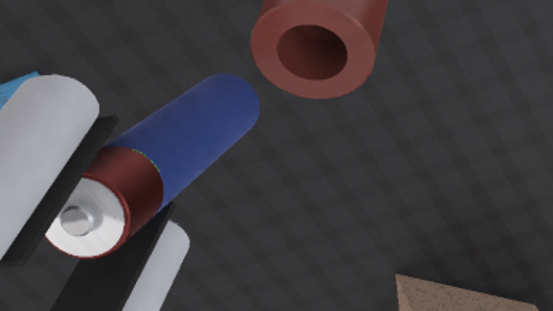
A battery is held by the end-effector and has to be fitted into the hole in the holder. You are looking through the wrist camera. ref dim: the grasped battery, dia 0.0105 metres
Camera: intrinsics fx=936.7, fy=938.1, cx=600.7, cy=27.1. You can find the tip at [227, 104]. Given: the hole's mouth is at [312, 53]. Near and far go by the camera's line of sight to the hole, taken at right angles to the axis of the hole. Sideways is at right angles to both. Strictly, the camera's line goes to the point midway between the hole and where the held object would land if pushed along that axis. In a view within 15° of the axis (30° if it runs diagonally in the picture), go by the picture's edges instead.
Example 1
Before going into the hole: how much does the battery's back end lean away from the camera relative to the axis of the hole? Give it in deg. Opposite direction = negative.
-19.5
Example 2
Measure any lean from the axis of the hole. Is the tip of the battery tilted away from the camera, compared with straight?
Yes
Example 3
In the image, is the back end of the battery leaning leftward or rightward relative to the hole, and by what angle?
Leftward, 11.9°
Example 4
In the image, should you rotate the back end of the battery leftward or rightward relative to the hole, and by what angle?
Rightward, 11.9°
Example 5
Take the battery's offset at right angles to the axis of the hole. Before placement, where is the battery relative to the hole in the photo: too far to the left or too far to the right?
It's too far to the left.
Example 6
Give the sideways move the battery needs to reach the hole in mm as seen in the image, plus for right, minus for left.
+9.6 mm
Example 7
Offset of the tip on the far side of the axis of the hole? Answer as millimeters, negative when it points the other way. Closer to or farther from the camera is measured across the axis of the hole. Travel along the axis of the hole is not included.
8.5
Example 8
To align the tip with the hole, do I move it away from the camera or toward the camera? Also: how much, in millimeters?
8.5 mm toward
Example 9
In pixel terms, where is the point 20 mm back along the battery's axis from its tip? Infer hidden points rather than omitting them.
[173, 146]
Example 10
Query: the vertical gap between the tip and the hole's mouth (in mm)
8.5
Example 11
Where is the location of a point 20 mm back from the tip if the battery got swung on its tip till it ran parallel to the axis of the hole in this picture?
[189, 194]
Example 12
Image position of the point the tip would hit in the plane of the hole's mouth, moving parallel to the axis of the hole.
[240, 72]
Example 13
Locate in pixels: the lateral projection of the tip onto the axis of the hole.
[302, 84]
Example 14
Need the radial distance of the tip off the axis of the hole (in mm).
12.8
